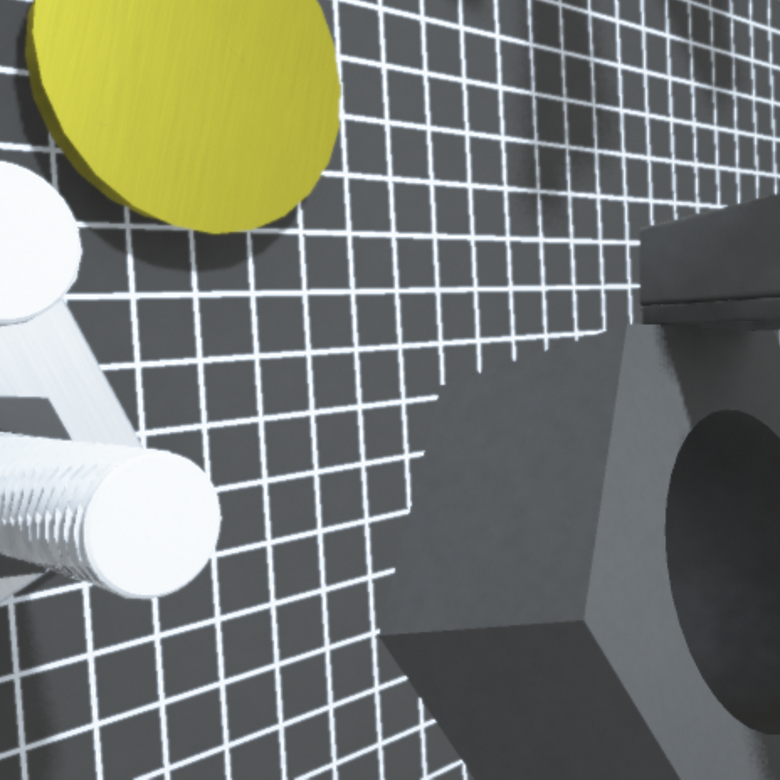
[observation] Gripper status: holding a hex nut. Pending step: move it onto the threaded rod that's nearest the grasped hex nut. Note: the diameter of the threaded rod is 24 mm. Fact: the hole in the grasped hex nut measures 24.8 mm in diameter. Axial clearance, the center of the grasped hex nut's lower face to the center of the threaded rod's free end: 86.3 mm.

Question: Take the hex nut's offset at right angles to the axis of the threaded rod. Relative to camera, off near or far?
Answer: Near
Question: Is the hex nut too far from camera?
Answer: No
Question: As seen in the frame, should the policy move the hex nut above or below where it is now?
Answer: Below
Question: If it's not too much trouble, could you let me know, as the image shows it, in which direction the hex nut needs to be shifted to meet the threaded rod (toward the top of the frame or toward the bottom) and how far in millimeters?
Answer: Toward the bottom of the frame, 2.8 mm
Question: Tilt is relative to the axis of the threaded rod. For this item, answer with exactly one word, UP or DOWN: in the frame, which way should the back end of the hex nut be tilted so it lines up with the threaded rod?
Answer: DOWN
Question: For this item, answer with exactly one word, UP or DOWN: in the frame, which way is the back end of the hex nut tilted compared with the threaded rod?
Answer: UP
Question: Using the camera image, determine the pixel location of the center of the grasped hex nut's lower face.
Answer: [560, 586]
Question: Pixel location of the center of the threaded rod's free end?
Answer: [157, 525]
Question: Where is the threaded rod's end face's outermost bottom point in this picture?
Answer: [138, 594]
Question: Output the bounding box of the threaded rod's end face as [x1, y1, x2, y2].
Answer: [90, 457, 218, 595]
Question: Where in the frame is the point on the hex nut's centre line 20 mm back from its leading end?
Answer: [754, 565]
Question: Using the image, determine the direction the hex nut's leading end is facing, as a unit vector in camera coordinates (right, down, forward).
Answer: [-0.69, 0.23, 0.68]
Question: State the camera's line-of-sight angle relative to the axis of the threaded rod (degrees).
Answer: 28 deg
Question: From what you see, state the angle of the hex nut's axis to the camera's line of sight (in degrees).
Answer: 50 deg
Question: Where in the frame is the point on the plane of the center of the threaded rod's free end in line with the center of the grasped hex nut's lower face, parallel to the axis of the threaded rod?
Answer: [133, 501]
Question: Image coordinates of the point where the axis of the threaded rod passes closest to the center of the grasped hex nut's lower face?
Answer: [587, 623]
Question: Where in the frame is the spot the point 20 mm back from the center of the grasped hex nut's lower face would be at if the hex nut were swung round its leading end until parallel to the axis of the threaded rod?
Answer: [758, 626]
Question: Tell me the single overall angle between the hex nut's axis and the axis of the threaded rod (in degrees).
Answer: 13 deg
